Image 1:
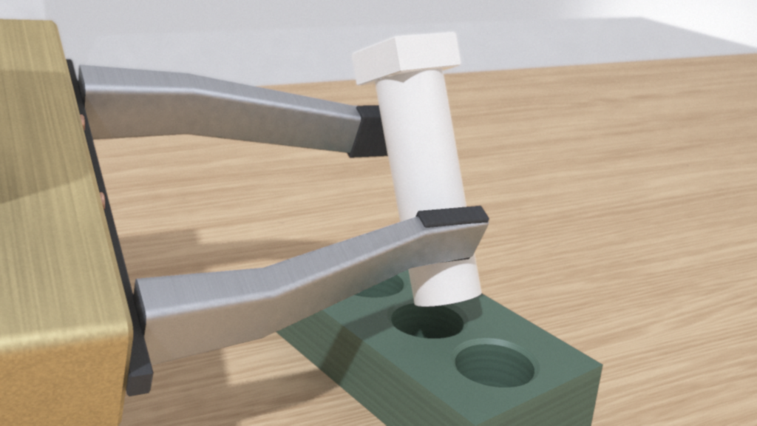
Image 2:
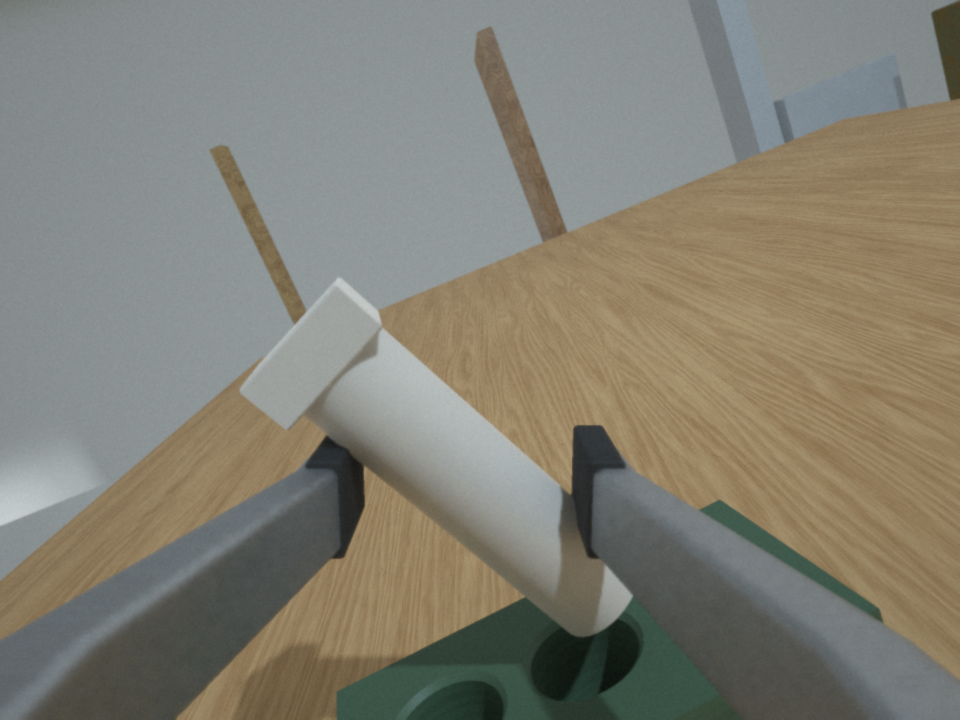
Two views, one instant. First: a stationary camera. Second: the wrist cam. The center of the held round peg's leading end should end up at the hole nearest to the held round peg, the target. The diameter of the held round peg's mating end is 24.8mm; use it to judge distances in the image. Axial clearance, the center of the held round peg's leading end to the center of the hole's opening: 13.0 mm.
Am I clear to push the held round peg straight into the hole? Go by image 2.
Not yet. Swing the held round peg's back end 24° right, pivoting on its tip. Shift the held round peg 9.8 mm left. Then guide it straight in.
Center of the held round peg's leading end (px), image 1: (447, 297)
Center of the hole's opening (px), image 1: (427, 317)
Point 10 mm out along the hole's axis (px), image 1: (430, 293)
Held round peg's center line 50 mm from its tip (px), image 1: (424, 162)
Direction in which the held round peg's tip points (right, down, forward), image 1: [0.18, 0.98, 0.06]
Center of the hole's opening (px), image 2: (581, 650)
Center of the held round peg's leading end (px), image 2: (599, 589)
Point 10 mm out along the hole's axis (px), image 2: (567, 617)
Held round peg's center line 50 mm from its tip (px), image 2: (447, 460)
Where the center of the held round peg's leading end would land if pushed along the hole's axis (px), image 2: (617, 632)
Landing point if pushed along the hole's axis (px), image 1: (444, 328)
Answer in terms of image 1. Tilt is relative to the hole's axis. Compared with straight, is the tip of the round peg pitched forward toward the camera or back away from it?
The tip is pitched forward toward the camera.
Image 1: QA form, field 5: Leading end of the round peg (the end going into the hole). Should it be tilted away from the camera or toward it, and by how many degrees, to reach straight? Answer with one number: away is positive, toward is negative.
19°
